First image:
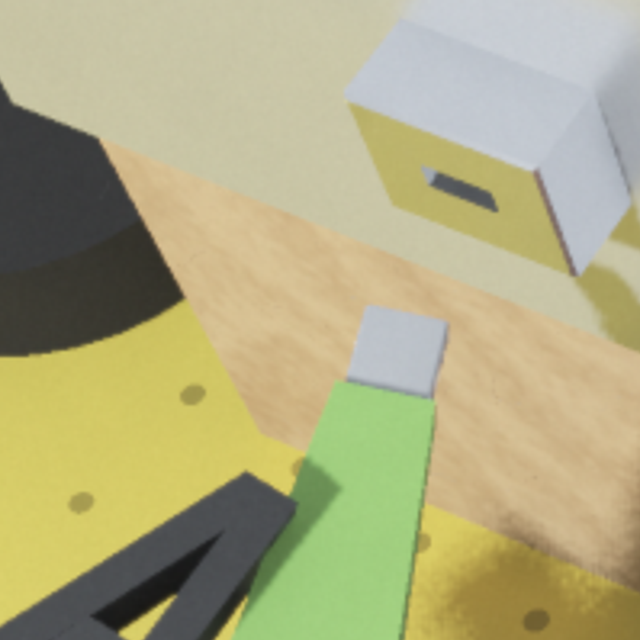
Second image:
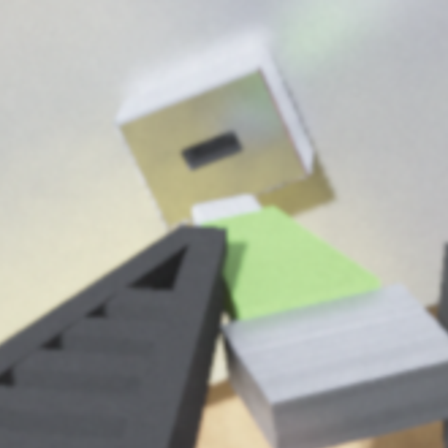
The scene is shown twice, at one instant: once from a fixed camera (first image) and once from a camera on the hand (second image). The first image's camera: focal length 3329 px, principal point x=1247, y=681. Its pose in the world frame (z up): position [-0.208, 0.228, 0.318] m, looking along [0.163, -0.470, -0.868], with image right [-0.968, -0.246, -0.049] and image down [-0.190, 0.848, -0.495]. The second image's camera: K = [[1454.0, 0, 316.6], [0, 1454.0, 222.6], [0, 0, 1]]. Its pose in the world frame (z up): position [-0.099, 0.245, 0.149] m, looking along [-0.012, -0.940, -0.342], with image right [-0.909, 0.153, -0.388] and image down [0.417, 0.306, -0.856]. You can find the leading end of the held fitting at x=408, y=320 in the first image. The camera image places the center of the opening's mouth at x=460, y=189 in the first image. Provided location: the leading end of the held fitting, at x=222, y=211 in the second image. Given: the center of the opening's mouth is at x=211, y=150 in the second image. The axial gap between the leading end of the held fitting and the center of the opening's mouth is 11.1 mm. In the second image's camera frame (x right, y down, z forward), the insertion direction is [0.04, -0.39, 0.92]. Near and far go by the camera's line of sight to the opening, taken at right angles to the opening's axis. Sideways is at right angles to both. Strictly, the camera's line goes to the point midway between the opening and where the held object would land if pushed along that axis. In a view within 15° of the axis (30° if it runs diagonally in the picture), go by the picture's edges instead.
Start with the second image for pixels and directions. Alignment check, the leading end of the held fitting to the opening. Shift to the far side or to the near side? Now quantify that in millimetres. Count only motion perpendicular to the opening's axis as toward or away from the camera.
near side, 2.3 mm
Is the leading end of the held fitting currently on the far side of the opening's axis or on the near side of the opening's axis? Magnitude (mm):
far side, 2.3 mm
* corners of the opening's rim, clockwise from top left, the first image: x=419, y=164, x=491, y=192, x=500, y=214, x=429, y=186
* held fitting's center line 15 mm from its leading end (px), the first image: x=365, y=480
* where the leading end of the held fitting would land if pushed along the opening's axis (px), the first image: x=481, y=221
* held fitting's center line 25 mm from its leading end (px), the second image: x=283, y=290
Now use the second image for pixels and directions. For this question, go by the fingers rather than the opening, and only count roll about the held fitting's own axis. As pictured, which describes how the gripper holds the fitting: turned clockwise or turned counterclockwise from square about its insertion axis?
It's held turned counterclockwise from square.
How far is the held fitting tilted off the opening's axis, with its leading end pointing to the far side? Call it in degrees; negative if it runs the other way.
+9
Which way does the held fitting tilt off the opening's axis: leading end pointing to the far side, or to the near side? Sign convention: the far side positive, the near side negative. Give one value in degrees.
+9
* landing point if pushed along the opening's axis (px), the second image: x=232, y=175
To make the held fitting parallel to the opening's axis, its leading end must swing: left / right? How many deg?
right, 17°
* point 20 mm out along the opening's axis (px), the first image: x=323, y=371
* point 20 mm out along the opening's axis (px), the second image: x=190, y=215
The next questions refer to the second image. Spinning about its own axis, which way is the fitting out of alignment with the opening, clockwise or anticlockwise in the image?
It's out clockwise.
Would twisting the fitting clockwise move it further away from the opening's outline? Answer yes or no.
Yes
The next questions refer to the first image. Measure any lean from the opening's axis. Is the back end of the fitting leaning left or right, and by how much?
Right, 18°
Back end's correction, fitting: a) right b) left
b
